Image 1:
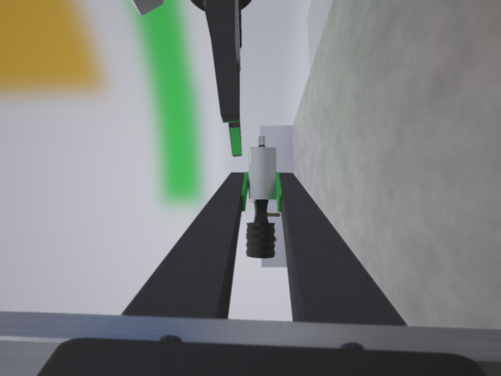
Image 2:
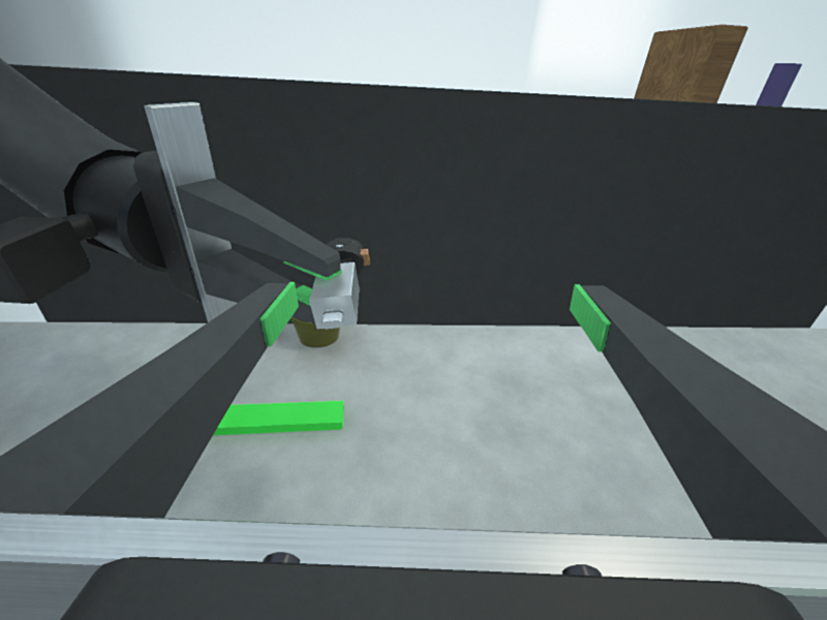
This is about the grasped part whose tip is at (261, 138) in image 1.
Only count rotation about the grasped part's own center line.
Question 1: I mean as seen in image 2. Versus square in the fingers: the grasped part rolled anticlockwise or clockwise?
anticlockwise
